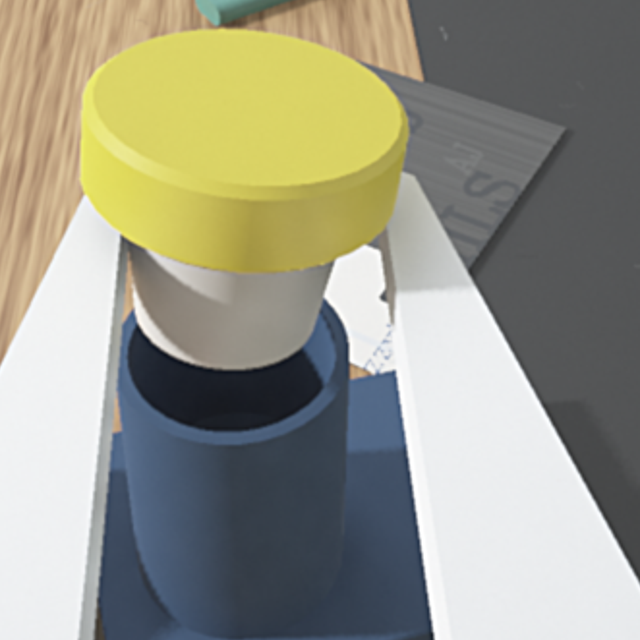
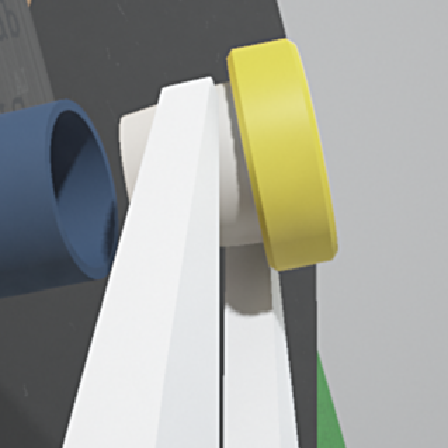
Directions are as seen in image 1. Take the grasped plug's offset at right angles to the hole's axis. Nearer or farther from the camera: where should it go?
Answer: farther
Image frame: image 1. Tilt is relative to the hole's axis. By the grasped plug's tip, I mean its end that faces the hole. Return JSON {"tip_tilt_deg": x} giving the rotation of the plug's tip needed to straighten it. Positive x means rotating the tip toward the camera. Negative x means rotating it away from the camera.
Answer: {"tip_tilt_deg": -6}
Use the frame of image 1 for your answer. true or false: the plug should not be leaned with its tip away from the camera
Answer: false
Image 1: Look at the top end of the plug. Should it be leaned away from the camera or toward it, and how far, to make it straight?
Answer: Toward the camera, 6 degrees
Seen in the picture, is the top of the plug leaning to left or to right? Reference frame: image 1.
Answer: right
